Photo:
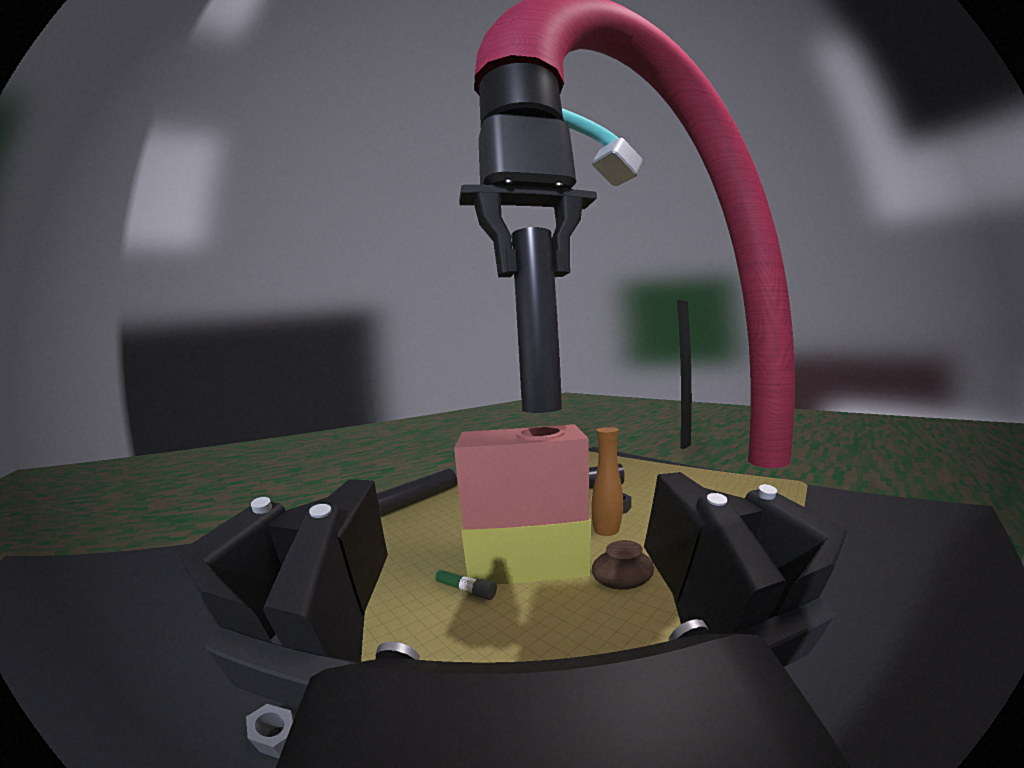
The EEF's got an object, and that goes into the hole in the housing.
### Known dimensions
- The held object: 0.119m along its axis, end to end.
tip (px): (542, 409)
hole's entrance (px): (540, 431)
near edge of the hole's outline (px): (540, 435)
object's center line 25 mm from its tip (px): (540, 371)
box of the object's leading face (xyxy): [522, 405, 562, 412]
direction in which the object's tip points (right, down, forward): [0.06, 0.99, 0.09]
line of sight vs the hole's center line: 77 degrees
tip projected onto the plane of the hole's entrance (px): (543, 438)
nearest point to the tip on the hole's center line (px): (539, 404)
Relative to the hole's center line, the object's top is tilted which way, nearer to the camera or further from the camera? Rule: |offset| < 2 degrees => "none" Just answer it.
none
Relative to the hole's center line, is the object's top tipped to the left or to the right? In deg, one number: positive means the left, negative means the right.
0
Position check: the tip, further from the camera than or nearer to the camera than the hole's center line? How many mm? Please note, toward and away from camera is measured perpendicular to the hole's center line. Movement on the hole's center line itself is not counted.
Can't tell exactly from this view: probably between 30 mm nearer and 16 mm nearer. A closer look or another angle would help.
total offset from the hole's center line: 22 mm
